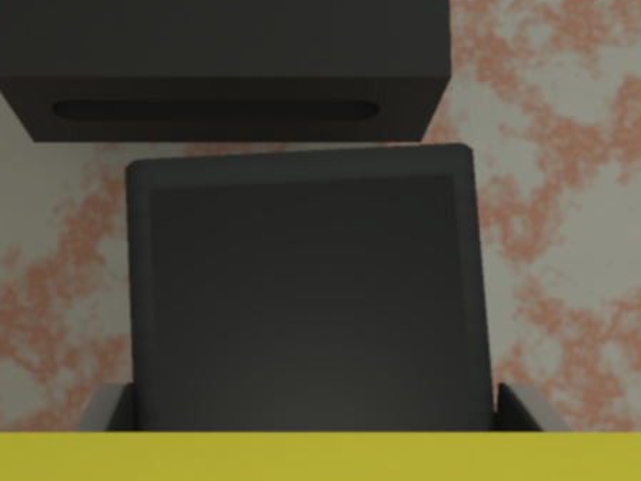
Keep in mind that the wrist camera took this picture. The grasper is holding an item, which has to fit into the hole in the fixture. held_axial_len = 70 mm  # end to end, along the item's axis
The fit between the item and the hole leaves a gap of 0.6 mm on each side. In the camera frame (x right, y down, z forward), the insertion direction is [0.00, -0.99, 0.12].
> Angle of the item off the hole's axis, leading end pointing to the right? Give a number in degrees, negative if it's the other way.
-3.1

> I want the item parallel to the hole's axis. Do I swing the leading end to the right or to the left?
right

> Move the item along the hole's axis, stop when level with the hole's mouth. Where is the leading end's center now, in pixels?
(298, 82)

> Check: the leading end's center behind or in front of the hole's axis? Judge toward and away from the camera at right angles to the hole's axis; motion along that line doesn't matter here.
in front

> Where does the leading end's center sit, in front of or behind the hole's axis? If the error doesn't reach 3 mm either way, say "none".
in front

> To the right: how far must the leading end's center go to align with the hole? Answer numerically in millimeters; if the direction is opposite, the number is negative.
-13.0

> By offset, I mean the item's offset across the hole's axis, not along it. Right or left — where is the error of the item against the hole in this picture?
Right

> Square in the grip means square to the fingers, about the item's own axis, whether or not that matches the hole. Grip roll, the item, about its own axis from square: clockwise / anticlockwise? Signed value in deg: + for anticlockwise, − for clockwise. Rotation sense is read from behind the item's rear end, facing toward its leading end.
0.0

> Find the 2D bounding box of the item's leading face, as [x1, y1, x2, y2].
[129, 143, 463, 171]

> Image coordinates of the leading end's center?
(298, 158)

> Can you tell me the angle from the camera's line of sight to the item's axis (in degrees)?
70.7°

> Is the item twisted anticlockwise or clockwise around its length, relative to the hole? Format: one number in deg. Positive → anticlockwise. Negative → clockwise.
0.0

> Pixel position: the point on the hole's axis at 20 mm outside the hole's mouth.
(215, 229)
